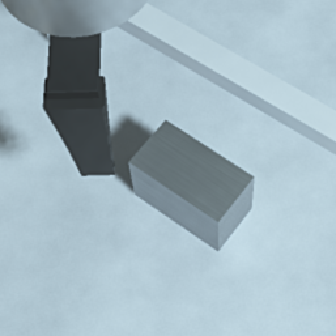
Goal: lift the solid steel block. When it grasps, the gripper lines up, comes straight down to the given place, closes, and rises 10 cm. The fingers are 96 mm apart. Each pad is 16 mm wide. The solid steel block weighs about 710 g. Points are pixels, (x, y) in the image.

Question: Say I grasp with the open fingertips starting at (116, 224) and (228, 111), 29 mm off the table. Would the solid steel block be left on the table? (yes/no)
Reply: no
